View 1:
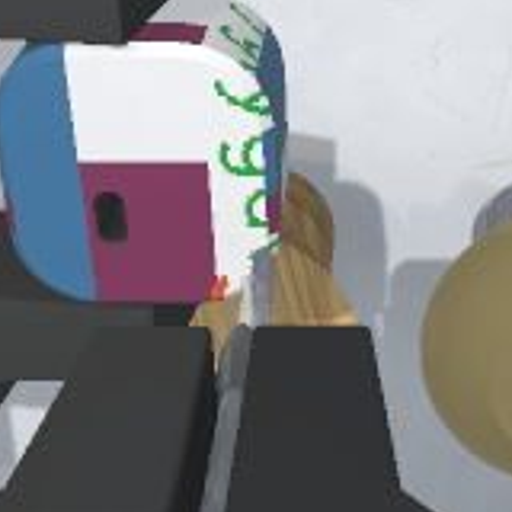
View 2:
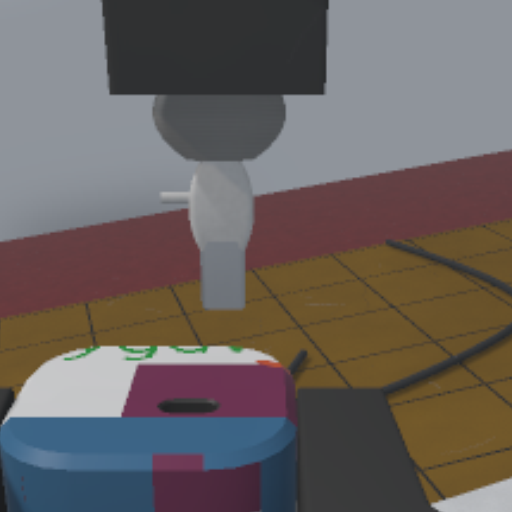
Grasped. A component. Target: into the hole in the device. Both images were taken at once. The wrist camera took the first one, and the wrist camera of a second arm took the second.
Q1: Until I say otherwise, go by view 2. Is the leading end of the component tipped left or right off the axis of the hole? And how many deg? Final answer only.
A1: 0 deg
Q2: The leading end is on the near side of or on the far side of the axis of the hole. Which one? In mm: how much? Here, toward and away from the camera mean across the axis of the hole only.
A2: 15 mm to the far side
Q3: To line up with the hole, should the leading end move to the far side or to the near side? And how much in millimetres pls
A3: 15 mm to the near side
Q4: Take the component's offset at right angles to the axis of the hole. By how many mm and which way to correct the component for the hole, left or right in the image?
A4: 4 mm left
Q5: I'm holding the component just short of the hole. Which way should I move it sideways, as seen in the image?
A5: Left.
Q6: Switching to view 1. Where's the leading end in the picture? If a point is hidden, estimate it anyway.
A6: [264, 267]
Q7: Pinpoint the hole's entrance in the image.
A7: [110, 218]
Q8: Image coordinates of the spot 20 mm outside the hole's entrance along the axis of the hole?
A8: [63, 335]
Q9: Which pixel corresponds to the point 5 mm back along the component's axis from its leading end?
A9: [260, 296]
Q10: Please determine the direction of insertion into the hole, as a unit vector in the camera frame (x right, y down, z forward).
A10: [0.00, -0.48, 0.88]
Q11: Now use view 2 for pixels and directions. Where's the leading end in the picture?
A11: [223, 306]
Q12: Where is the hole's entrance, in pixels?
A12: [188, 405]
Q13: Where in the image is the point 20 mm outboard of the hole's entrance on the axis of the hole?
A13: [181, 201]
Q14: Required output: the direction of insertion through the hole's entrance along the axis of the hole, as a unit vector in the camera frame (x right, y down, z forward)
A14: [0.00, 0.92, 0.39]
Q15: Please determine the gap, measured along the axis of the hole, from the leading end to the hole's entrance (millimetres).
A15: 5
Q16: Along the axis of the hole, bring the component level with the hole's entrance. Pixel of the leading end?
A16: [224, 345]
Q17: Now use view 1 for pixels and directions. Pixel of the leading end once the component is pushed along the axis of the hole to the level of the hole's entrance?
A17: [268, 243]
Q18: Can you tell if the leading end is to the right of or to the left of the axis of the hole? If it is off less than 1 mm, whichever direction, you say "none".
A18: right
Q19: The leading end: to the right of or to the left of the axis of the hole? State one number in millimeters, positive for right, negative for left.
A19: 15
